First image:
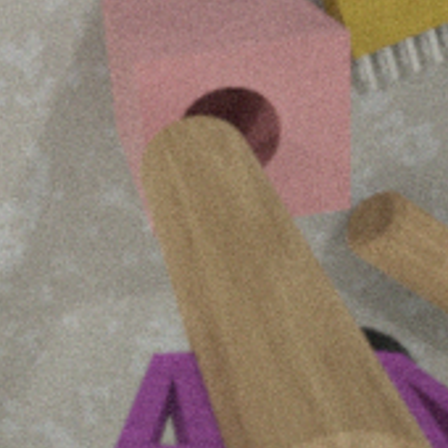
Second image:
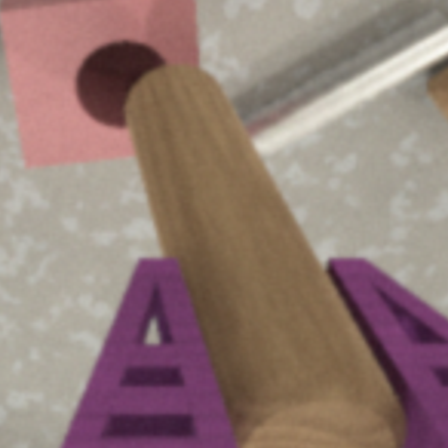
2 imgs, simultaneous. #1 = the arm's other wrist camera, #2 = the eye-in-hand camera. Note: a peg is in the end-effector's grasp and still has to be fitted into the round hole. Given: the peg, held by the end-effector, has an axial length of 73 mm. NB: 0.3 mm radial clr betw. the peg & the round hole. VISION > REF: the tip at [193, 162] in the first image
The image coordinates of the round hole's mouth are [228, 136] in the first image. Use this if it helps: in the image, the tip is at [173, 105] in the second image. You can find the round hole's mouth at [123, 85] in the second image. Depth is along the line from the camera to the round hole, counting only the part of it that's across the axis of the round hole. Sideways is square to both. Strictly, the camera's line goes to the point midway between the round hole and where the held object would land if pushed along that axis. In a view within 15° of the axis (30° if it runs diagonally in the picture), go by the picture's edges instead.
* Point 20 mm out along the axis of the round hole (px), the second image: [134, 136]
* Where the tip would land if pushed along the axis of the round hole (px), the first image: [181, 140]
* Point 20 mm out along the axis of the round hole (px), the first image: [261, 187]
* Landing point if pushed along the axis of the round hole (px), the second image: [166, 83]
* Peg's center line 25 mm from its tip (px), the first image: [227, 240]
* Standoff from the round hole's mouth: 9.4 mm
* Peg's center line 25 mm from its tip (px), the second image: [204, 180]
